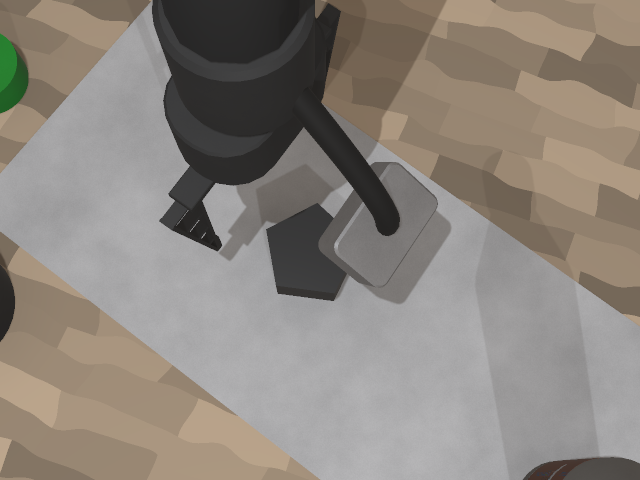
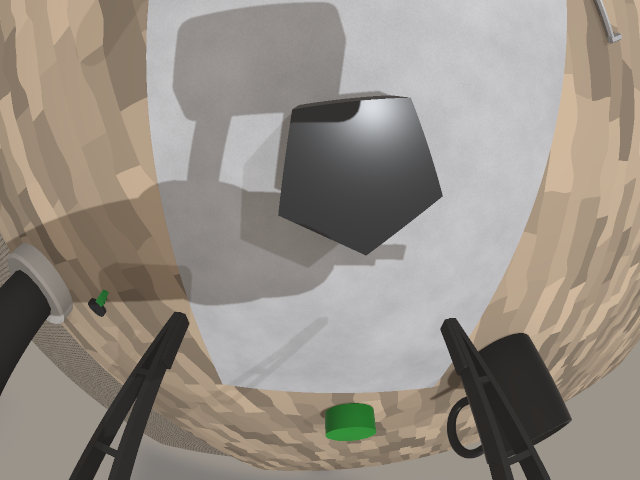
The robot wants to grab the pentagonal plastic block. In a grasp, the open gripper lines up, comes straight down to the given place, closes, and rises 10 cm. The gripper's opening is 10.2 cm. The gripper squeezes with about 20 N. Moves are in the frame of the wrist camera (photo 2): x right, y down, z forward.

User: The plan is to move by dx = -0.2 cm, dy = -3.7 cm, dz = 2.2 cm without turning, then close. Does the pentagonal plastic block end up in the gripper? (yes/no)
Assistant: no
